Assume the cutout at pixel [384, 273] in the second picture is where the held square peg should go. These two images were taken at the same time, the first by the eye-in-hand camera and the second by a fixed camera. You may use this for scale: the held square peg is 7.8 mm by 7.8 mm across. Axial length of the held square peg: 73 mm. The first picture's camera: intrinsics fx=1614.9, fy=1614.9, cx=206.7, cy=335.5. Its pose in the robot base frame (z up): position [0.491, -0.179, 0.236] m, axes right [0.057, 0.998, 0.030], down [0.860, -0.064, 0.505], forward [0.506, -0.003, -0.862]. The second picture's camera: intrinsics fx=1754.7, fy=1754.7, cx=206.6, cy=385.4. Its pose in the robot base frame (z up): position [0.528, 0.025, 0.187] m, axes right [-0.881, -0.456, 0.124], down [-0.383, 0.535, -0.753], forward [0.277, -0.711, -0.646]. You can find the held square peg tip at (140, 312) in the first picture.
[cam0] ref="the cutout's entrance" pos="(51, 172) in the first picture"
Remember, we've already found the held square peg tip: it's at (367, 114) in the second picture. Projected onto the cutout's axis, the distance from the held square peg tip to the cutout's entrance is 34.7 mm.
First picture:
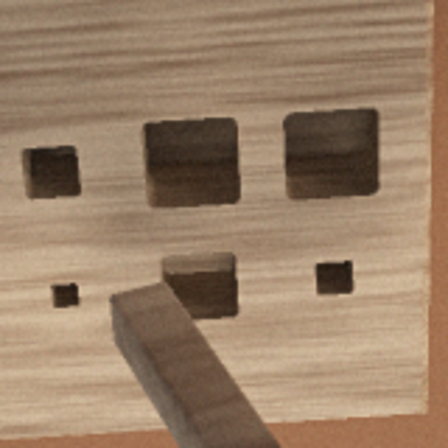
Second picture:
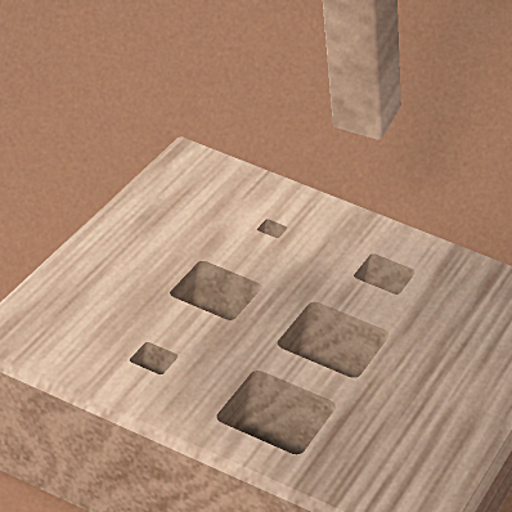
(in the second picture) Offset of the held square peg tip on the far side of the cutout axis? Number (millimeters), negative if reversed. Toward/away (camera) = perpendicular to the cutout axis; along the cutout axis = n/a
-11.0
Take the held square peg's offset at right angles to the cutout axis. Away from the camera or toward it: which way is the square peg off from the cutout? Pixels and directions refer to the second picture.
toward
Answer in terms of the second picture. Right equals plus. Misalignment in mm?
-8.0 mm
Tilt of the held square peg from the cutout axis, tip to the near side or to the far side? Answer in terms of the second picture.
Far side
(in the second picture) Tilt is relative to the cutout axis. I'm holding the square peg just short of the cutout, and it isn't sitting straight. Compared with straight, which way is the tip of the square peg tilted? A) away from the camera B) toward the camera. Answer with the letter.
A
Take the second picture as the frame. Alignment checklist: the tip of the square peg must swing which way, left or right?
left
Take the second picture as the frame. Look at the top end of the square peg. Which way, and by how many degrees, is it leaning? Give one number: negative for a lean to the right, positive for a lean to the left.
+10°
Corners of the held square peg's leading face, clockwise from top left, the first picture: (109, 295), (166, 280), (170, 329), (114, 345)
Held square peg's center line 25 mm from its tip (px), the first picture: (213, 424)
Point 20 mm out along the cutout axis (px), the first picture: (43, 234)
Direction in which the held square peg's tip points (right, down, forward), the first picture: [-0.37, -0.53, 0.76]
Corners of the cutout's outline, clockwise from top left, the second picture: (371, 252), (417, 270), (398, 295), (352, 276)
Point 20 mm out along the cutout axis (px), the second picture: (409, 171)
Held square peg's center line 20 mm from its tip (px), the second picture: (360, 13)
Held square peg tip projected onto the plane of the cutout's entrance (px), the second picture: (326, 302)
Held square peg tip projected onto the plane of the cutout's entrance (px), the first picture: (141, 196)
